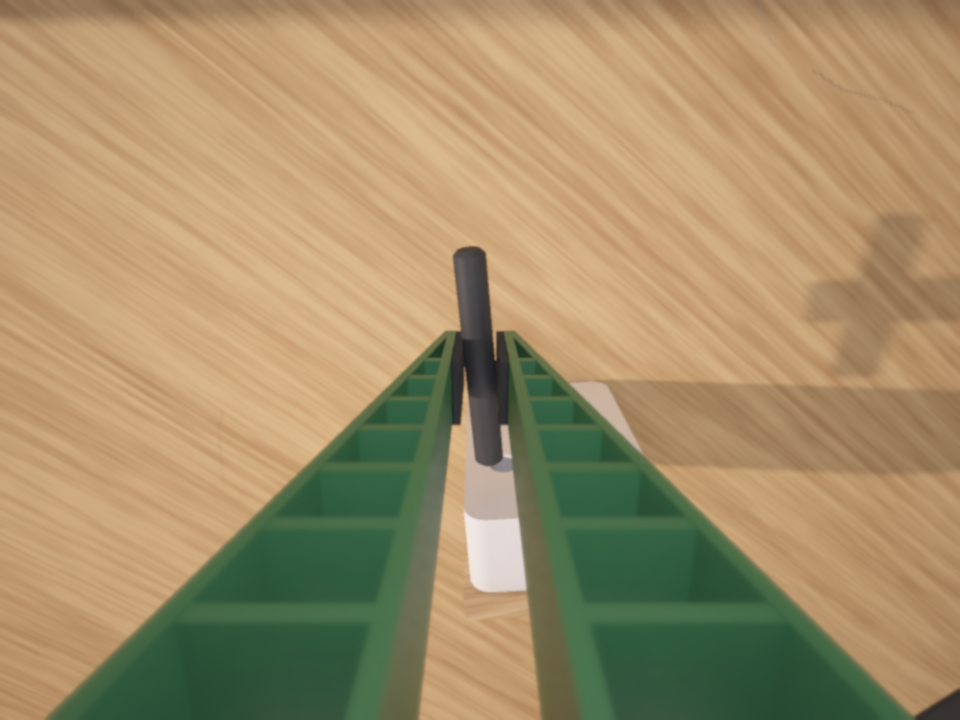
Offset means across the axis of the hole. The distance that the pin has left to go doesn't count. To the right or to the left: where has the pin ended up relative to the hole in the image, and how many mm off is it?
To the left, 4 mm
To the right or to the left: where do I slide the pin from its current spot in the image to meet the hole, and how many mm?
To the right, 4 mm
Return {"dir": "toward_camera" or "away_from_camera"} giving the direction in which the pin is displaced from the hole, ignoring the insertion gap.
{"dir": "toward_camera"}
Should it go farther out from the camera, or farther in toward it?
Farther out from the camera, 13 mm.
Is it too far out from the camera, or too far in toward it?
Too far in toward the camera, 13 mm.
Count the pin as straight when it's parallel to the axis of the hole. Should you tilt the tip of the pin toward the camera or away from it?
toward
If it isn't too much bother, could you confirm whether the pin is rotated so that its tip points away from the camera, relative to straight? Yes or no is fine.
Yes
